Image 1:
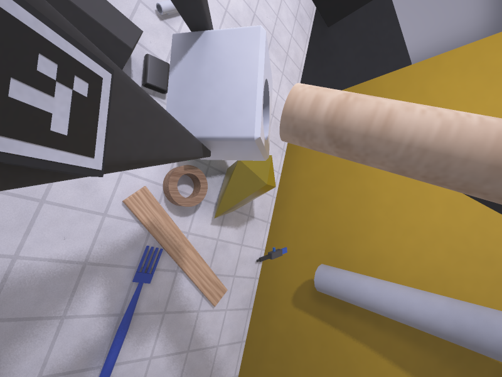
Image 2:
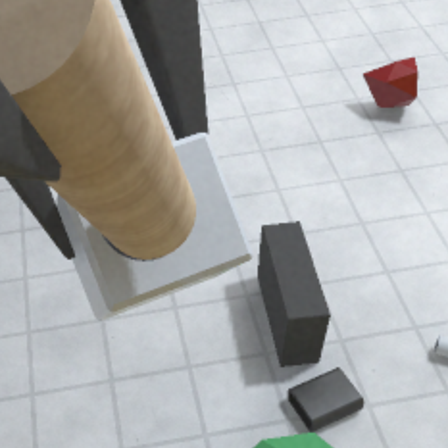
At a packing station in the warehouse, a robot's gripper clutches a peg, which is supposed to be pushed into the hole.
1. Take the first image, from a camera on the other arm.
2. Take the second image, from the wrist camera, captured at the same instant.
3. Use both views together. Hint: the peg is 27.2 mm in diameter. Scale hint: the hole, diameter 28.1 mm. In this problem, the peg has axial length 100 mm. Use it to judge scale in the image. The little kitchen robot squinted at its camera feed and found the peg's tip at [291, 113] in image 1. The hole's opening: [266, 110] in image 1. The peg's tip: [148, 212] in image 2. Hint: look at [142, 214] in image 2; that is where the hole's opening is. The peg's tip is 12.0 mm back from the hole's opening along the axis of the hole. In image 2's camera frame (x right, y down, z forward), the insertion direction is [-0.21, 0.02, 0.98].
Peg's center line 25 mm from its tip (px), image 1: [343, 126]
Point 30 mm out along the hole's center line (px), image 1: [331, 109]
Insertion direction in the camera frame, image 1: [-0.98, -0.04, 0.18]
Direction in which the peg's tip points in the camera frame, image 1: [-0.86, -0.35, 0.36]
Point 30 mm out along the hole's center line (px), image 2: [161, 188]
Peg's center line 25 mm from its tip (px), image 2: [128, 183]
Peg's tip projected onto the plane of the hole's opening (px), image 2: [142, 221]
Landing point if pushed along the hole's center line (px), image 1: [266, 114]
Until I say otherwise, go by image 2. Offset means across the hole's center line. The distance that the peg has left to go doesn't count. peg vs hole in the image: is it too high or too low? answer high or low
low
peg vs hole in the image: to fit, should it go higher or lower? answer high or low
high
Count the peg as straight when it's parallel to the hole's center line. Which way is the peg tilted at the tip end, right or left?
Right
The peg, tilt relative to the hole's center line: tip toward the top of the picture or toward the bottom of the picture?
Down
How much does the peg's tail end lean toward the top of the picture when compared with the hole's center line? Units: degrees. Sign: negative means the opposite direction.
2.8
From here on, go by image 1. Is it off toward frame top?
No
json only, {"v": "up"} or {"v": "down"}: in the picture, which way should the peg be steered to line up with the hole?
{"v": "up"}
